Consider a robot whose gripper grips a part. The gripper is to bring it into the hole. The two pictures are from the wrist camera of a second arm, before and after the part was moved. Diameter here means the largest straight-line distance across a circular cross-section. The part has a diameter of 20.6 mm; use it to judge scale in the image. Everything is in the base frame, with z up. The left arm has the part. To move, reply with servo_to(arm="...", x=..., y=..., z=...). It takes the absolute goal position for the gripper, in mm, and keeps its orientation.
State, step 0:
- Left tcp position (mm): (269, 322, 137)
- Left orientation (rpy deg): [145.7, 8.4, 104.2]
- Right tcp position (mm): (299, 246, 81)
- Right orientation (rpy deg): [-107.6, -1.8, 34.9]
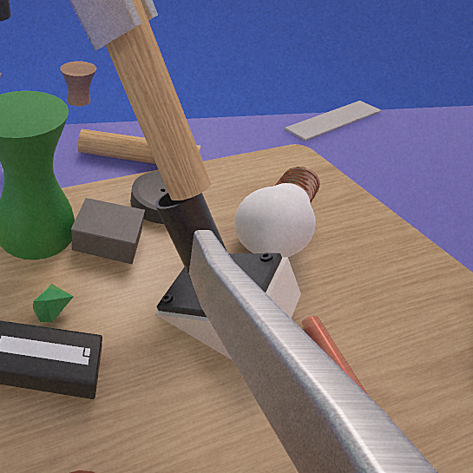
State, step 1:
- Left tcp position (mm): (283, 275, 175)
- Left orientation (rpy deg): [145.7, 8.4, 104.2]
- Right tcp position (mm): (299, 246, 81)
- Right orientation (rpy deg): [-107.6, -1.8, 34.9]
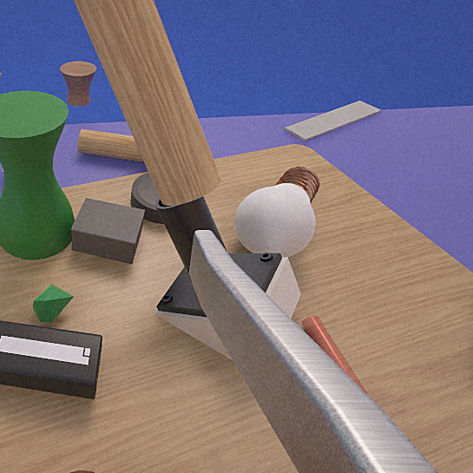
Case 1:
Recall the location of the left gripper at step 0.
(269, 322, 137)
